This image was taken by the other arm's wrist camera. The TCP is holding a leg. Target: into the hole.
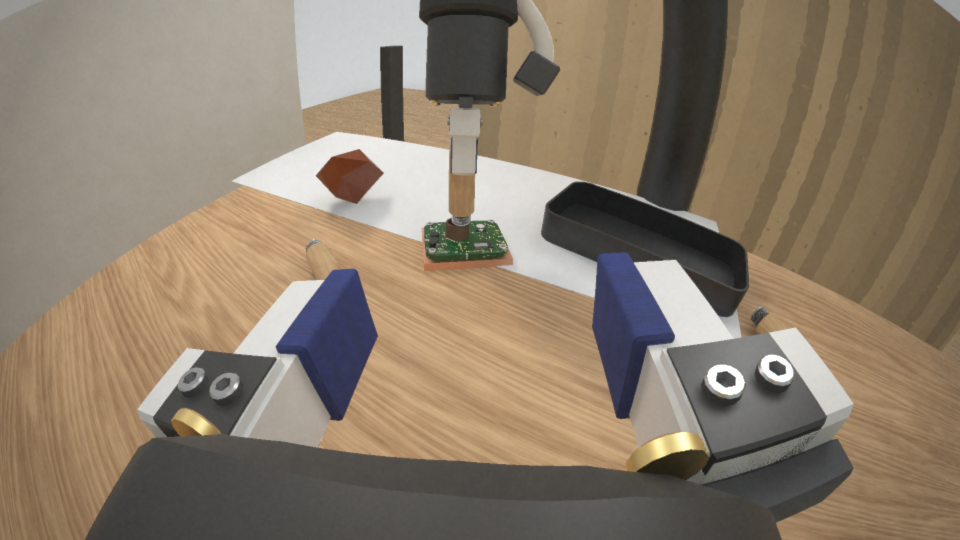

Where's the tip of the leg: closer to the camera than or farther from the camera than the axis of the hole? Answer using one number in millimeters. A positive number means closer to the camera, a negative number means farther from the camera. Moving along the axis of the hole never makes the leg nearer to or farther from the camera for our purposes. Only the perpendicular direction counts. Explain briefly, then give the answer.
Tip at (461, 220), hole at (457, 221)
Gap along the axis ≈ 1.5 mm
Pushed straight in, it lands at (461, 222)
Its miss has a component of 0.8 px closer to the camera
Scale that way ≈ 0.53 px/mm
Offset = 0.8 / 0.53 = 1.5 mm
Answer: 1.5
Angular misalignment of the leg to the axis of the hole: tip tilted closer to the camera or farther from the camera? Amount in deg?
11° farther
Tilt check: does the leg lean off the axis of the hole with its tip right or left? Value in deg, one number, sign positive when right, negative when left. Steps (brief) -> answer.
Tip at (461, 220)
30 mm back along its center line: (461, 189)
If it were straight, that would be at (461, 186)
The difference has a component of 0.1 px left
At about 1.3 px/mm, that's 0.1 / 1.3 = 0.1 mm
Its tail end leans asin(0.1 / 30) = 0° that way
Answer: 0
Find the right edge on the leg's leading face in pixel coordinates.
(470, 221)
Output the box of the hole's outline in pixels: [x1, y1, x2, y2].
[447, 217, 467, 226]
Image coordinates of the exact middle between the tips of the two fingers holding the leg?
(463, 170)
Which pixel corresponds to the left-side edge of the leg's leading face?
(452, 220)
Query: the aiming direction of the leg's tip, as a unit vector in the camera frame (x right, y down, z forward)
[-0.05, 0.73, 0.69]
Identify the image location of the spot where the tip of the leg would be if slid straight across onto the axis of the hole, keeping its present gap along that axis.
(457, 220)
